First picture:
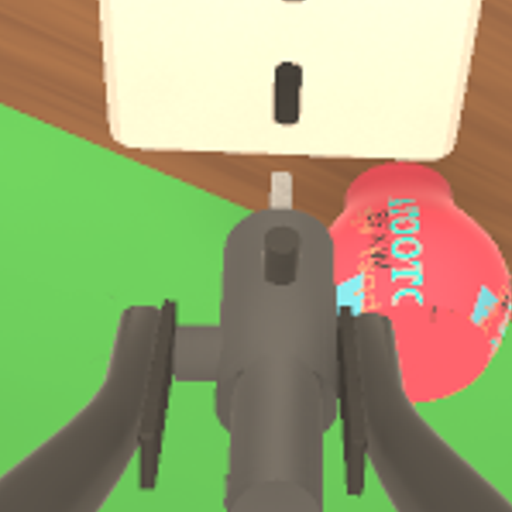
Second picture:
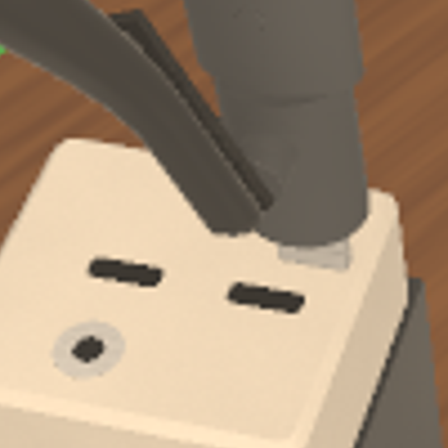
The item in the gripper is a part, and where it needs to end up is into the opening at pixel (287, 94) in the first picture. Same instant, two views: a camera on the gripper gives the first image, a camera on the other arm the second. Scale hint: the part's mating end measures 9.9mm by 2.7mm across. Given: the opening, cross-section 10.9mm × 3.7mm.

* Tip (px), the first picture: (280, 197)
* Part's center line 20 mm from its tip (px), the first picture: (278, 311)
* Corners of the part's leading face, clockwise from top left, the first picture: (272, 171), (291, 172), (288, 222), (269, 221)
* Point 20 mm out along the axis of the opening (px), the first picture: (285, 199)
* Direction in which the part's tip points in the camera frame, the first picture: [-0.01, -0.73, 0.68]
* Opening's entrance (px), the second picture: (265, 298)
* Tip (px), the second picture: (316, 259)
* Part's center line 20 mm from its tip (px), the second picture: (296, 151)
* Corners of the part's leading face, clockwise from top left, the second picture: (285, 245), (352, 257), (347, 272), (279, 260)
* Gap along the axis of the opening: 11 mm
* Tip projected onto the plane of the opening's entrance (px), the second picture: (325, 311)
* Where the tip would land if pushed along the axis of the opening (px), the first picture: (281, 142)
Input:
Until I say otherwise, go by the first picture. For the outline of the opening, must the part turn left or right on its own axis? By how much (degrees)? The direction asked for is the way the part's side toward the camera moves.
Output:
0.0°
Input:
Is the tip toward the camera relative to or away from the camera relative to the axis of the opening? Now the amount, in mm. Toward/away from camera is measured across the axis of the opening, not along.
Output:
Away, 9 mm
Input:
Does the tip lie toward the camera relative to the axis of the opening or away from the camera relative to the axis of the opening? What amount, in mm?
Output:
Away, 9 mm
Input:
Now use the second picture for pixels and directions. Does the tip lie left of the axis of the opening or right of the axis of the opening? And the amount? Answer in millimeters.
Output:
Right, 8 mm
